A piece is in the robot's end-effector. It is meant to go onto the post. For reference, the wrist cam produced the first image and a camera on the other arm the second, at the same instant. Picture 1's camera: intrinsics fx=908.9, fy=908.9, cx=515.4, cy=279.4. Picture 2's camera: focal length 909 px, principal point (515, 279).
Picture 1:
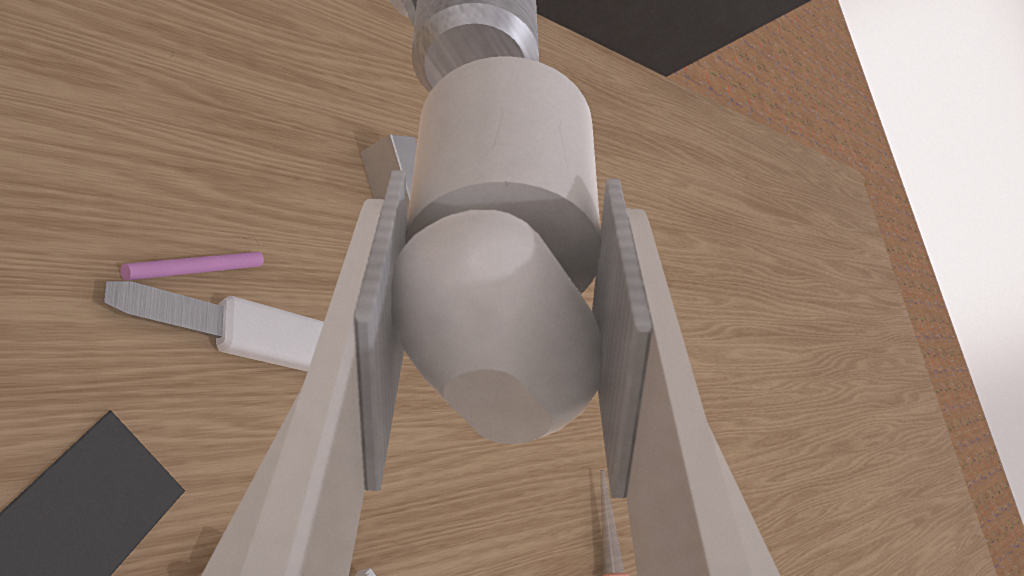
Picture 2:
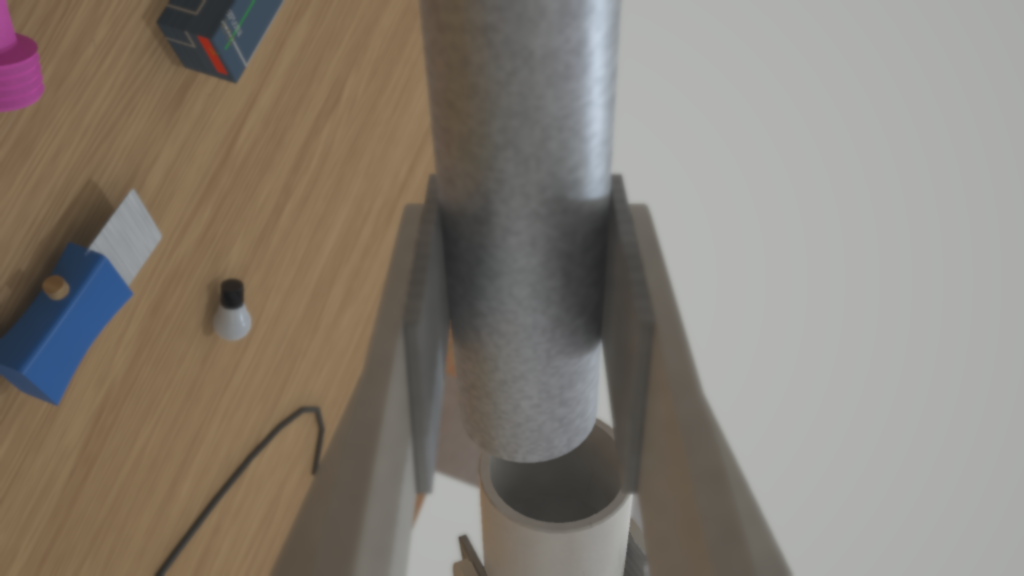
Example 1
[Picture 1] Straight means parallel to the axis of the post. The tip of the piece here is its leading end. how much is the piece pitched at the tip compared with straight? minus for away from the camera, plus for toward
-2°
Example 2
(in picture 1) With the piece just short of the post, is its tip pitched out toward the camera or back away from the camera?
Back away from the camera
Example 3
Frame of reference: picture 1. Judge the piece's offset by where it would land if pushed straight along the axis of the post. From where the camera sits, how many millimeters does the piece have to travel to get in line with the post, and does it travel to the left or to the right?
4.4 mm, to the left
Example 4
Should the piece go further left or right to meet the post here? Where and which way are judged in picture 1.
left
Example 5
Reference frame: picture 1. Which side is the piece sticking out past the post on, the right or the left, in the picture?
right
